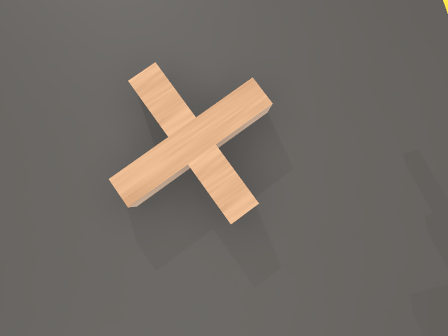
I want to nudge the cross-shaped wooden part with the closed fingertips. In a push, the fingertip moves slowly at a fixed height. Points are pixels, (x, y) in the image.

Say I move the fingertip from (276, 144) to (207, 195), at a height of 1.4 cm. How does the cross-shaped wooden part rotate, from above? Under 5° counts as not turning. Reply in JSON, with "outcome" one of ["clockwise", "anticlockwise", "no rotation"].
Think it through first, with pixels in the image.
In the image, it goes mostly left.
The center of mass is at (193, 143).
The push's line passes below the center of mass.
Pushing left, below the center of mass, turns it clockwise.
Answer: {"outcome": "clockwise"}
